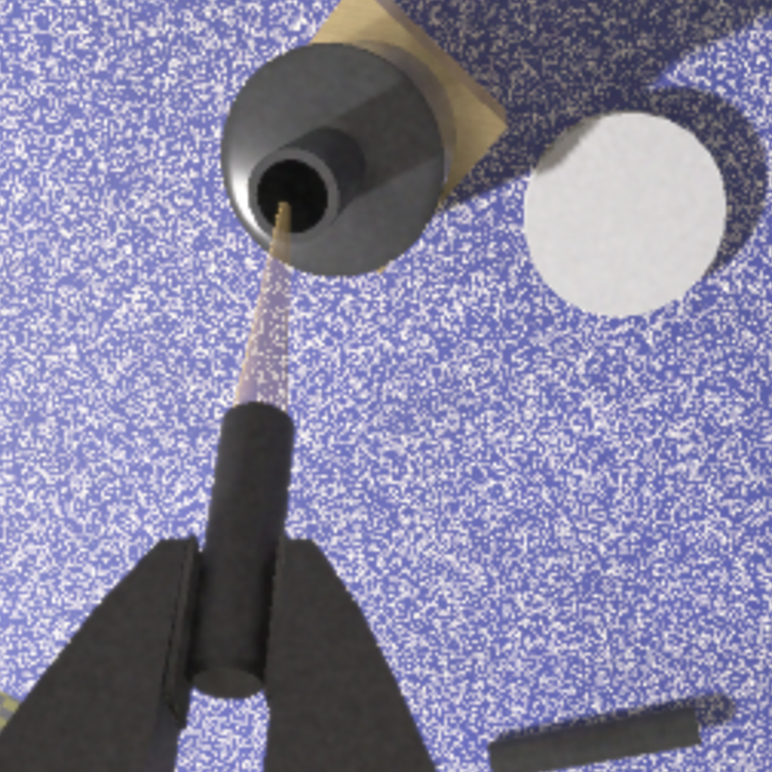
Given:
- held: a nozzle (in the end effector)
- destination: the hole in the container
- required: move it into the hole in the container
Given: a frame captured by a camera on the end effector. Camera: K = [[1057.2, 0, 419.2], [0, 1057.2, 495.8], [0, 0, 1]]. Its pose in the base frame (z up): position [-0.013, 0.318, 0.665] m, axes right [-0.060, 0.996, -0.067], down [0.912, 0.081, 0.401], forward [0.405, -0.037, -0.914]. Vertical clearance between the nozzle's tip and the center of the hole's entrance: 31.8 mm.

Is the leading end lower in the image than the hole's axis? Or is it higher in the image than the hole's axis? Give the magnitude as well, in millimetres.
3.0 mm higher
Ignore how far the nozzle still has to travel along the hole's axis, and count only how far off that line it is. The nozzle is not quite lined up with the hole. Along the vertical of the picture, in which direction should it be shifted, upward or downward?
Downward
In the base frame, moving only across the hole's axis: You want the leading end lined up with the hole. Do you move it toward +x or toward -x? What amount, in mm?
3.2 mm +x
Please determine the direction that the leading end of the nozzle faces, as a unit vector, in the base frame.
[-0.49, -0.09, -0.87]
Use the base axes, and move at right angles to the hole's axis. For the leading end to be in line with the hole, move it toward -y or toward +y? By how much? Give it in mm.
4.5 mm -y
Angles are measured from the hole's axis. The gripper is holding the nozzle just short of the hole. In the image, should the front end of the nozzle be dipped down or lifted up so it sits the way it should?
down
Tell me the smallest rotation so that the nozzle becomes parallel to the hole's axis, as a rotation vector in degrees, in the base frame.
[5, -29, 0]
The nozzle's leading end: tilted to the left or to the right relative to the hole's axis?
Left
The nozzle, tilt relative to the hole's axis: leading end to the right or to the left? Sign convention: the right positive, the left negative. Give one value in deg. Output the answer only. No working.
-3
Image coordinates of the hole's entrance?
(292,196)
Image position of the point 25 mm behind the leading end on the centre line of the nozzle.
(272,313)
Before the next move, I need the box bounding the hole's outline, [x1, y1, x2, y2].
[256, 159, 328, 233]
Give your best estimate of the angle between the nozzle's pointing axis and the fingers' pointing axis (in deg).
0
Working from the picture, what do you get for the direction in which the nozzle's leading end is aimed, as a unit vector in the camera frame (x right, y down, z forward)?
[0.00, -0.80, 0.60]
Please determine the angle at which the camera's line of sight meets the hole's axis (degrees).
13
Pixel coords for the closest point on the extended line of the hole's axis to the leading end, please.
(257,224)
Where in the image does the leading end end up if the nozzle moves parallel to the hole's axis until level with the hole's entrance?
(315,181)
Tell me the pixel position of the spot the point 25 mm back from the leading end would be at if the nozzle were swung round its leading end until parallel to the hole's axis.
(252,233)
